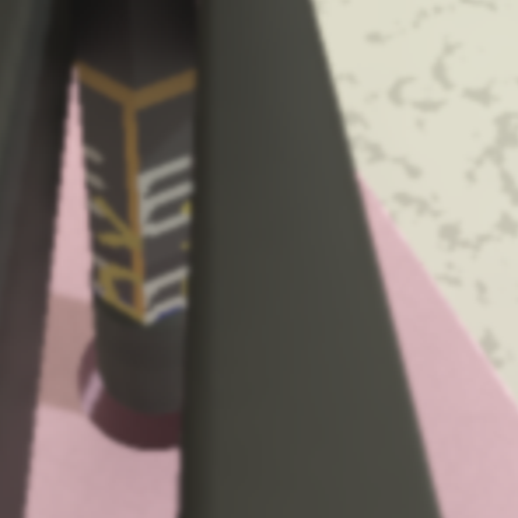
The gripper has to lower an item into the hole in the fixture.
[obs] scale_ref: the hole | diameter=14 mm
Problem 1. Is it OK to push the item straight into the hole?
Yes. It's lined up and straight, so guide it straight in.

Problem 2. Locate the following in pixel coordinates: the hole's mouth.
[158, 374]

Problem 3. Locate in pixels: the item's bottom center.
[157, 364]

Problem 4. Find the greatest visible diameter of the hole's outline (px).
162

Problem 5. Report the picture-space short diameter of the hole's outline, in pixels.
146

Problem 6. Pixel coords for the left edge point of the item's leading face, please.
[108, 368]

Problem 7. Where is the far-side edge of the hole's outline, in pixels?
[154, 304]

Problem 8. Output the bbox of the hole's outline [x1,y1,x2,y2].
[77, 303, 238, 451]

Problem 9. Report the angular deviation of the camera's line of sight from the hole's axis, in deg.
31.8

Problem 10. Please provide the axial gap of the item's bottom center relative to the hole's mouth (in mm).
1.5

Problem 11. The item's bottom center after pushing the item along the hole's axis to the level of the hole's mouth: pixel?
[158, 374]
